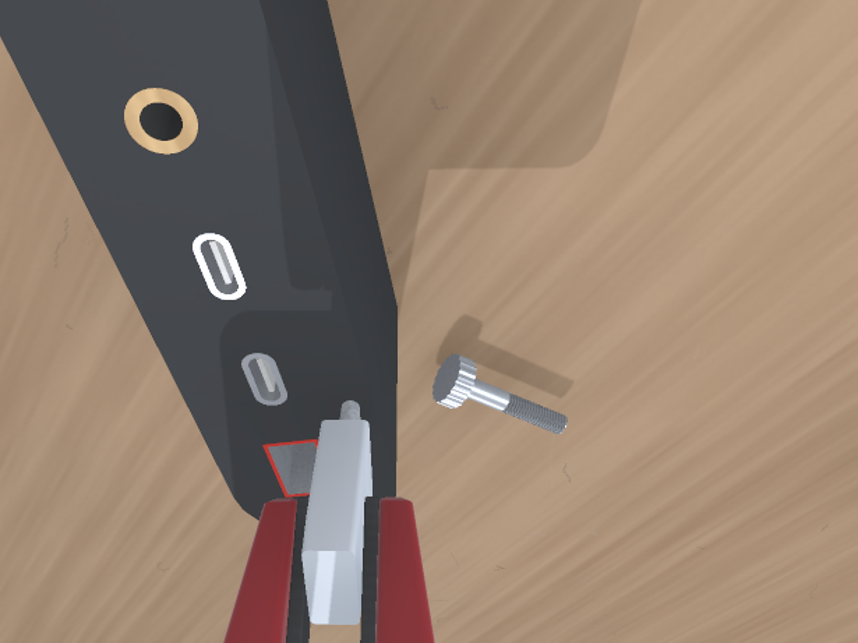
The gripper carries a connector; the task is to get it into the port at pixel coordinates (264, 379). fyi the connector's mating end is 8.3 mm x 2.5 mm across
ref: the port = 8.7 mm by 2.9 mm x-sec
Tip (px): x=351, y=423
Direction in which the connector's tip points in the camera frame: [0.10, -0.66, 0.75]
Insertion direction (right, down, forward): [0.06, -0.80, 0.60]
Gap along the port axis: 2.4 mm
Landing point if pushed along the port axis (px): x=352, y=410
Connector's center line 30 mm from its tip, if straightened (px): x=343, y=613
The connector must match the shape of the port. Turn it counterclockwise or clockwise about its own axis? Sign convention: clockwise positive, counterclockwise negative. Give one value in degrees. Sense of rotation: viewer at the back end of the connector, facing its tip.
-8
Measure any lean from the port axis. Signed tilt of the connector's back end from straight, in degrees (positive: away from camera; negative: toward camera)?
-12°
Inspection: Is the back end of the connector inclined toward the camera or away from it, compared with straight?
The back end is inclined 12° toward the camera.
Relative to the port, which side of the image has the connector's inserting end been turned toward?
Right
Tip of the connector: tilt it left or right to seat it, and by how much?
Left by 3°
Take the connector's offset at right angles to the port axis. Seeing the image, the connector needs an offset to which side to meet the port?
The left
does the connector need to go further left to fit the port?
yes
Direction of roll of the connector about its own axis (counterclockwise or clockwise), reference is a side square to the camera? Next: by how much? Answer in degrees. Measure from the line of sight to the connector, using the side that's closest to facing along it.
Counterclockwise, 9°
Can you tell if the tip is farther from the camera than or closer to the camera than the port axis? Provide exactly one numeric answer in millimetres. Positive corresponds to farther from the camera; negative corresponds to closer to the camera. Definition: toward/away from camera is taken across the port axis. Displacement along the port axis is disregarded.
4.8
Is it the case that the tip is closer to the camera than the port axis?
No
